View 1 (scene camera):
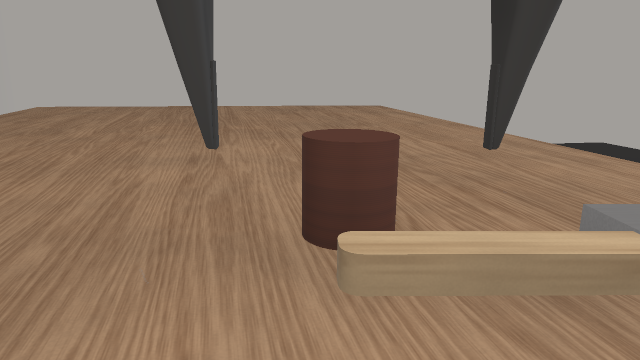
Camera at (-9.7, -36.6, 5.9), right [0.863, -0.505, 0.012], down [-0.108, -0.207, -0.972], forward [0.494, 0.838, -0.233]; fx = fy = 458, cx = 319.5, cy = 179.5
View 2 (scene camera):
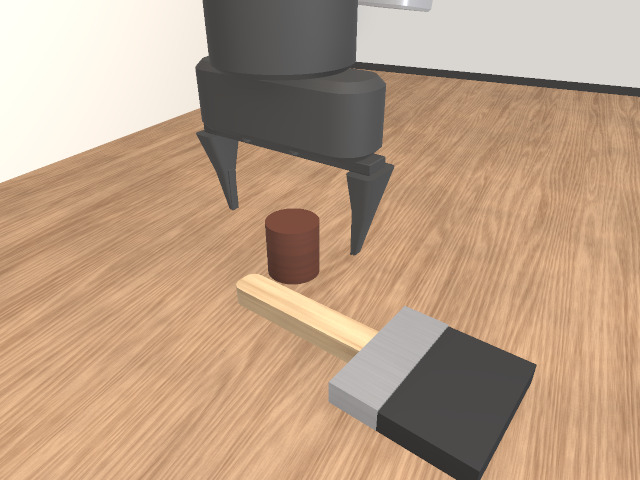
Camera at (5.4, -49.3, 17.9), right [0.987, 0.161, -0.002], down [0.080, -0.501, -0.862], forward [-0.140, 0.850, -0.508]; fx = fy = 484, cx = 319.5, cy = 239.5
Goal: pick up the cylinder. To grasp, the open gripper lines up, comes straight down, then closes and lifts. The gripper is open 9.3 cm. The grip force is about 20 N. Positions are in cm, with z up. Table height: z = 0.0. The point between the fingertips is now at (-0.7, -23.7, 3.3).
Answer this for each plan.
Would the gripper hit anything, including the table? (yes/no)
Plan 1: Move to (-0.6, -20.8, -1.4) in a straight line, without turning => yes
